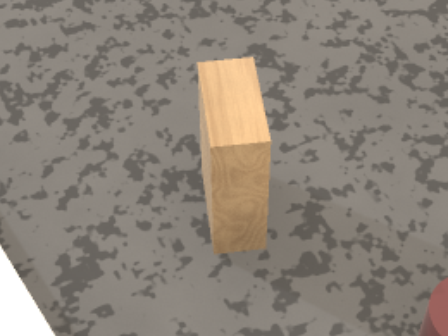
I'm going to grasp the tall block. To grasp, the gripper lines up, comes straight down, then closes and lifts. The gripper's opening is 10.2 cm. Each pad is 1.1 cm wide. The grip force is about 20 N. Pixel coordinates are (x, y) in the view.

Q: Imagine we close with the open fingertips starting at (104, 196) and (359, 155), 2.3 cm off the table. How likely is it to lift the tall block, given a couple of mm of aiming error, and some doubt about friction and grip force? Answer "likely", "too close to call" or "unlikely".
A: likely
